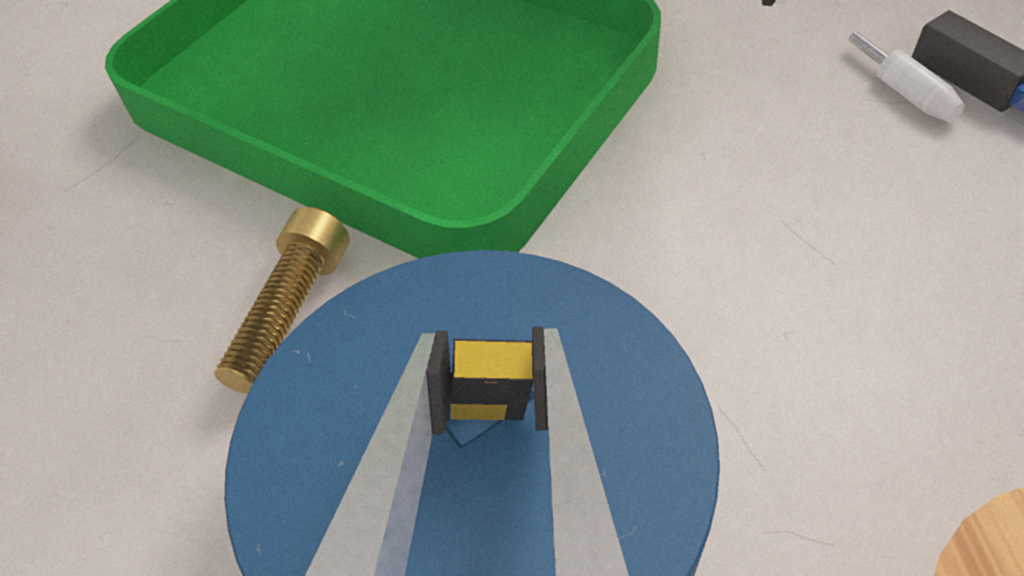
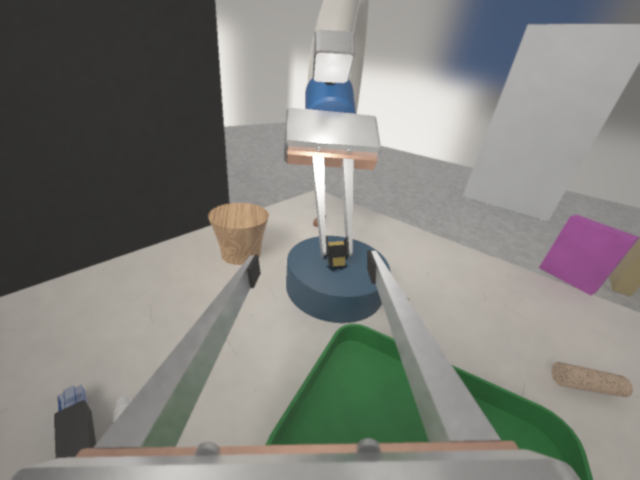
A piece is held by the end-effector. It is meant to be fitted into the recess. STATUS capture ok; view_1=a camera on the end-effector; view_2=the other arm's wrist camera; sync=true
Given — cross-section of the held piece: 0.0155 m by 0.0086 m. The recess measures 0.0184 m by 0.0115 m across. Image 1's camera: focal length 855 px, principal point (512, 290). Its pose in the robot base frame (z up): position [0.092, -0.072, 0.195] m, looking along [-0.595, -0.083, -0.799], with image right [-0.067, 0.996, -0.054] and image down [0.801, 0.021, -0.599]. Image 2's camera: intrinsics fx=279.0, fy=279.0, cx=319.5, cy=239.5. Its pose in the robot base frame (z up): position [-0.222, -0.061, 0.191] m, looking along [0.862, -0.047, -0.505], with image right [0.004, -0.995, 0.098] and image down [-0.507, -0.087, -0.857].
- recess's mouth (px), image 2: (337, 266)

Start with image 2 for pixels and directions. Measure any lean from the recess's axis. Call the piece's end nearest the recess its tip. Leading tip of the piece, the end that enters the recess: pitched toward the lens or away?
Toward the lens

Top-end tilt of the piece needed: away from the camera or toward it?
The top end needs tilting 6° toward the camera.
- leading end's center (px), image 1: (486, 401)

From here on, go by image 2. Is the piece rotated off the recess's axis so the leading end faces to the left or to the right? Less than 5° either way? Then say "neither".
right

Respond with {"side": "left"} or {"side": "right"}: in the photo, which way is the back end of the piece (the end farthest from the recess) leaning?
{"side": "left"}
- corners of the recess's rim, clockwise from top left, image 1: (432, 405), (500, 361), (531, 396), (461, 443)
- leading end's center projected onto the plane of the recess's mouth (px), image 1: (487, 405)
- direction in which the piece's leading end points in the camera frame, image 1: [-0.09, 0.48, 0.87]

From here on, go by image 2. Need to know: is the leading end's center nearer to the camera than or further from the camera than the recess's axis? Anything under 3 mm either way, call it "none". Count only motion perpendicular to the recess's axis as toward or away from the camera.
none

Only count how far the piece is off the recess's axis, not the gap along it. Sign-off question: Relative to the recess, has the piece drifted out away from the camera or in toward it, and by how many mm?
Out away from the camera, 1 mm
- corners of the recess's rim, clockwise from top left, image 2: (326, 266), (340, 260), (348, 266), (334, 272)

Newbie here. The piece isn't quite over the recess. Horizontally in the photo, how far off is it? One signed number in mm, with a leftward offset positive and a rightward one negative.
+1 mm

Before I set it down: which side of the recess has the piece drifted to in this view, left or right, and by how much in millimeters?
Left, 1 millimeter
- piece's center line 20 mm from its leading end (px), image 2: (335, 245)
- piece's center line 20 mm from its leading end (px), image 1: (492, 363)

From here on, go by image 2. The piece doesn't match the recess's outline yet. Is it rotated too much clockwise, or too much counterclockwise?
It's rotated too much clockwise.
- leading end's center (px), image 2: (336, 264)
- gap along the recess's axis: 2 mm
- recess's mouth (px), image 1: (481, 401)
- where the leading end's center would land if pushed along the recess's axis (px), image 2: (336, 265)
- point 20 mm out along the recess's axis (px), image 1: (473, 351)
